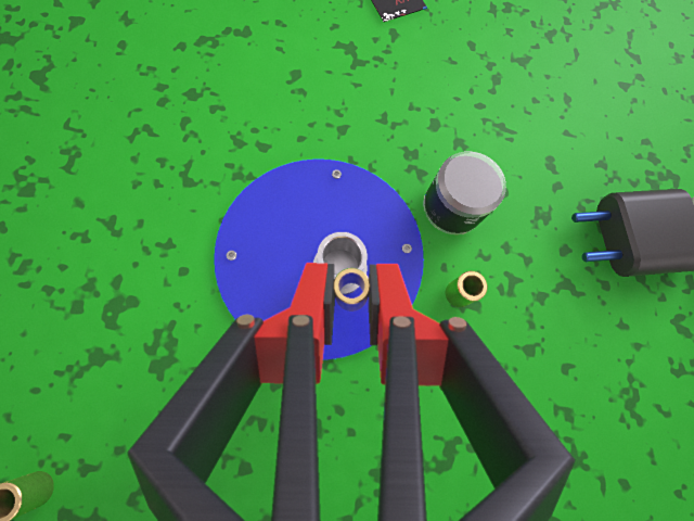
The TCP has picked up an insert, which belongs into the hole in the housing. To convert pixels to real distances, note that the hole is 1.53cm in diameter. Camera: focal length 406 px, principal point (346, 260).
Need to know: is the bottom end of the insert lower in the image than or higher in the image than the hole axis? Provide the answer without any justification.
lower
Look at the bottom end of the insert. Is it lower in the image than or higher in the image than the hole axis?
lower
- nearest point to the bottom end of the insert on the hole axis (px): (342, 254)
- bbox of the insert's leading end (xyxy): [335, 279, 367, 311]
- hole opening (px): (342, 255)
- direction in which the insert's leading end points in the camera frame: [0.01, 0.27, 0.96]
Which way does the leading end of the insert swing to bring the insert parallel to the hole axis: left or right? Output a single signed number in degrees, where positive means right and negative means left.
-4
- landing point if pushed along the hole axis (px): (351, 296)
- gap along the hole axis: 2.1 mm
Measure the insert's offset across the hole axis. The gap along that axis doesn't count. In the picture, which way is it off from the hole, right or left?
right
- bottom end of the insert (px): (351, 295)
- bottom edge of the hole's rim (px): (342, 274)
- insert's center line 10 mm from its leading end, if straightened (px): (353, 289)
